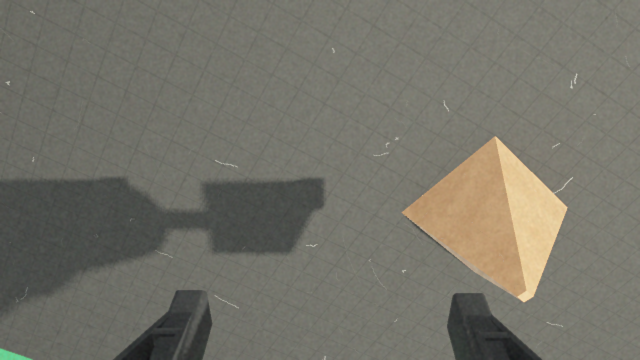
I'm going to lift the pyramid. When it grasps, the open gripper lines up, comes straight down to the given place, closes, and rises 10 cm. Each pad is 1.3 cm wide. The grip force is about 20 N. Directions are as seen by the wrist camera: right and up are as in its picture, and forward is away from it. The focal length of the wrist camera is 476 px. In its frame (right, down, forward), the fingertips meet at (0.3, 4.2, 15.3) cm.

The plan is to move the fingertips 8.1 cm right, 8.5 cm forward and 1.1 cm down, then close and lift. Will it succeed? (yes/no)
no

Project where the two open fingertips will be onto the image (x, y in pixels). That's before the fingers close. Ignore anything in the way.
(411, 284) and (566, 285)

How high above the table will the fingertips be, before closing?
2.6 cm
